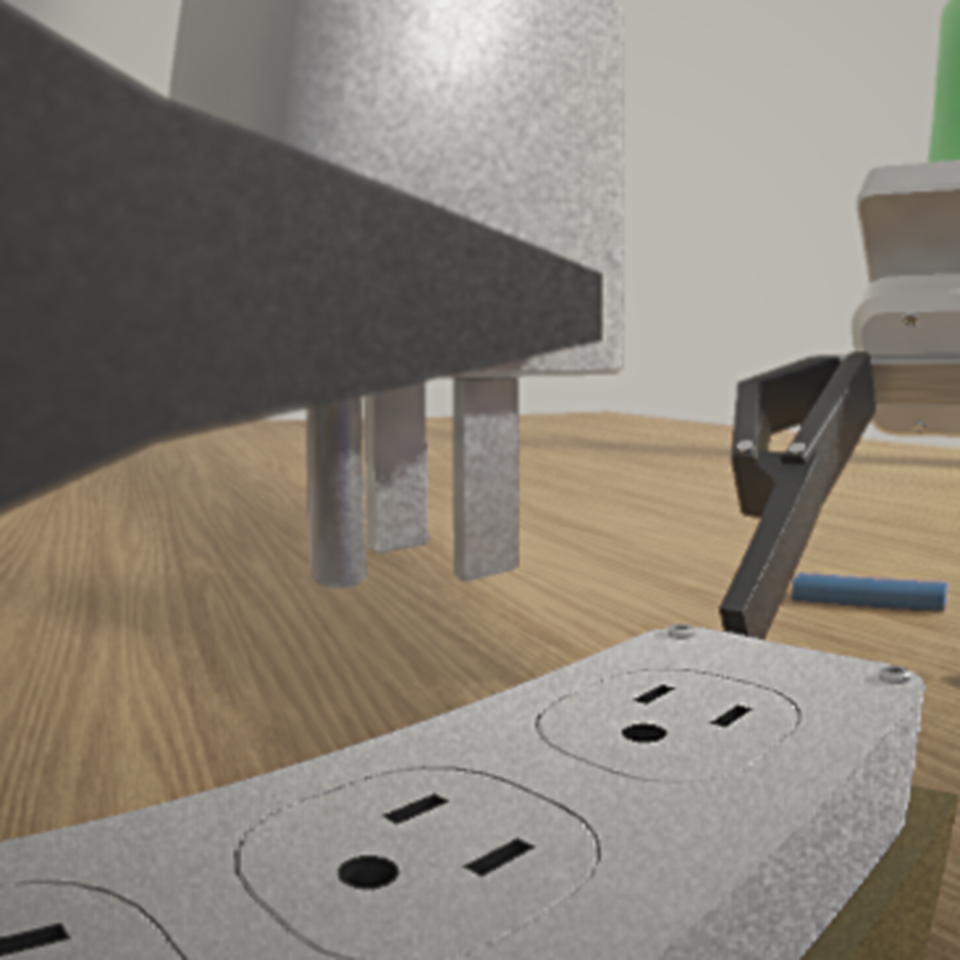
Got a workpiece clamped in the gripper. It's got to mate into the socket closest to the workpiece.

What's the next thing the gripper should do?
It's lined up and straight, so slide it straight in.
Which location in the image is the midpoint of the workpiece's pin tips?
[395, 570]
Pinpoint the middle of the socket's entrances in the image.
[416, 850]
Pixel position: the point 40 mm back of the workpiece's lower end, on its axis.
[400, 112]
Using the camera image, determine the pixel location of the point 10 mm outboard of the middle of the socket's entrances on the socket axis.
[409, 765]
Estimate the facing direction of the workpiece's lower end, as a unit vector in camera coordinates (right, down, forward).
[-0.01, 1.00, -0.01]
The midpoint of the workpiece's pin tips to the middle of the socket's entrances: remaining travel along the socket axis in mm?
29 mm
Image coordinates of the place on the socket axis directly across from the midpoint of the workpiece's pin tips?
[398, 571]
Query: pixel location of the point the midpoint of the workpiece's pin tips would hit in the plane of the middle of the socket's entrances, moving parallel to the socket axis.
[413, 848]
